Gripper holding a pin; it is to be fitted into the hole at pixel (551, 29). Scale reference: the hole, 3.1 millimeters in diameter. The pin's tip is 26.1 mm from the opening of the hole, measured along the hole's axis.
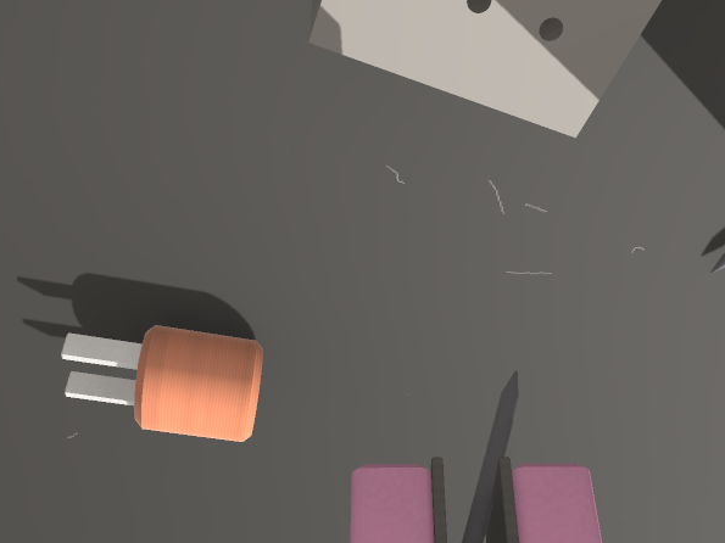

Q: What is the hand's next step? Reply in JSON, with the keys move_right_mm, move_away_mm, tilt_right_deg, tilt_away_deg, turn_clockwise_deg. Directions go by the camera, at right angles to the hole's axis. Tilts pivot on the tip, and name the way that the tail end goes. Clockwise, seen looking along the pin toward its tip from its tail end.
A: {"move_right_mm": 12.2, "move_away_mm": -34.2, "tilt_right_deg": 19, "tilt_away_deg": -9, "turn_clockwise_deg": 0}

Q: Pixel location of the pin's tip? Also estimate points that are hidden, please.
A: (516, 371)

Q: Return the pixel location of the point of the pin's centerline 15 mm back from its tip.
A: (492, 464)

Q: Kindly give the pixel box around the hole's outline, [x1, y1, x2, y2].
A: [539, 17, 563, 41]

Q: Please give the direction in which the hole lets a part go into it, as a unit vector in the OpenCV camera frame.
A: [-0.01, -0.79, 0.61]

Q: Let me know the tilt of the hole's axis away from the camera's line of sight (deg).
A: 29.0

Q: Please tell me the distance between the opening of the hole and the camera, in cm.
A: 12.4 cm

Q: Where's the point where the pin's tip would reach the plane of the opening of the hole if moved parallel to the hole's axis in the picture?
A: (500, 250)
